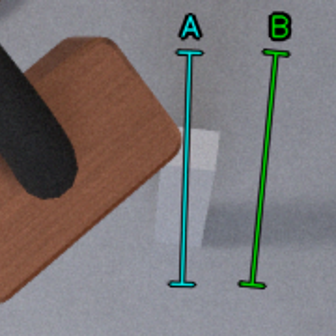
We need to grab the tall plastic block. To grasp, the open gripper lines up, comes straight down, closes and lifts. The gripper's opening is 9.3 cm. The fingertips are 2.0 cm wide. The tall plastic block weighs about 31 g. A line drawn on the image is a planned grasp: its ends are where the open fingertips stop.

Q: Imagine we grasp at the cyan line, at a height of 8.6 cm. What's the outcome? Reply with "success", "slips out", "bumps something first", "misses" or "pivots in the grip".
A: success
